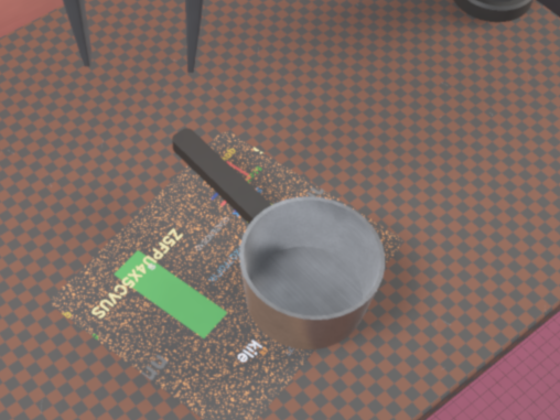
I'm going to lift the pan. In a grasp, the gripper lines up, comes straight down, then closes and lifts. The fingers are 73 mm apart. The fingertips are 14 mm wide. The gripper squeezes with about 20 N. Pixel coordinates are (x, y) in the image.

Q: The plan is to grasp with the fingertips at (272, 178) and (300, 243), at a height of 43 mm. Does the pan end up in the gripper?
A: Yes
